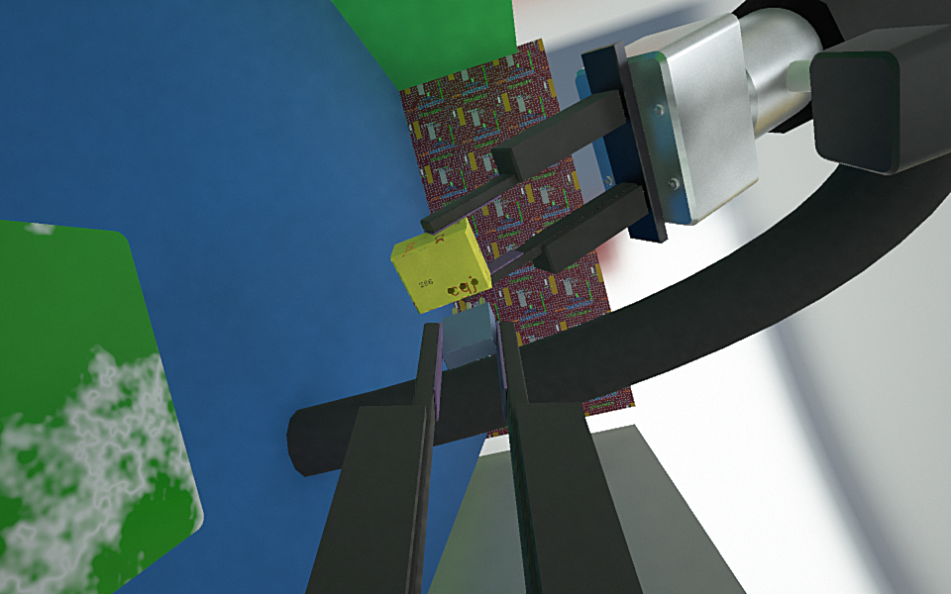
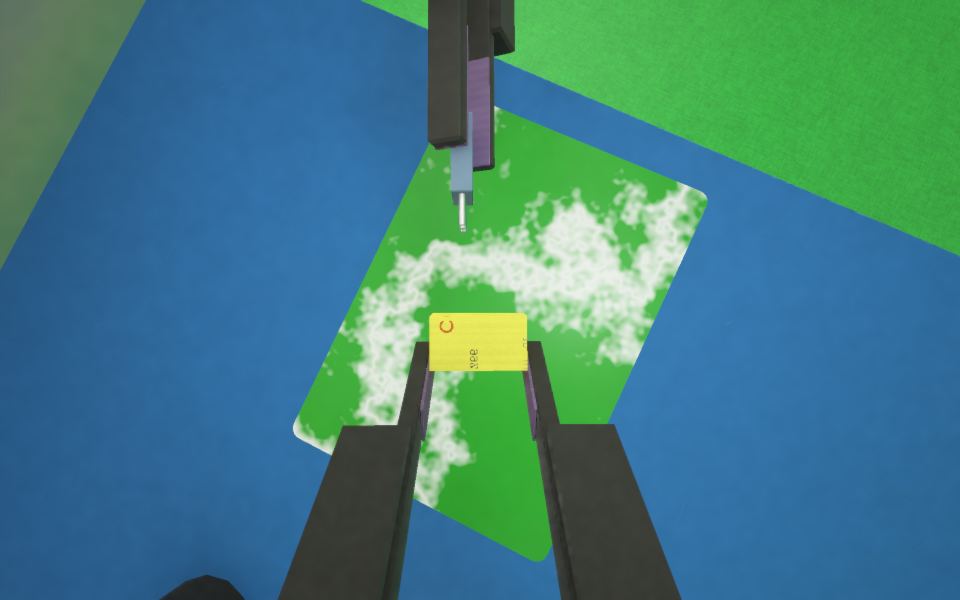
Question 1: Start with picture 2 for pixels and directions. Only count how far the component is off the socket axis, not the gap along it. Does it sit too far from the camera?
No.
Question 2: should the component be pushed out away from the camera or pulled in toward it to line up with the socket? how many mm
pushed out away from the camera, 4.1 mm
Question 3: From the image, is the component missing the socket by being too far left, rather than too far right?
No
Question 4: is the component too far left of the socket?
no
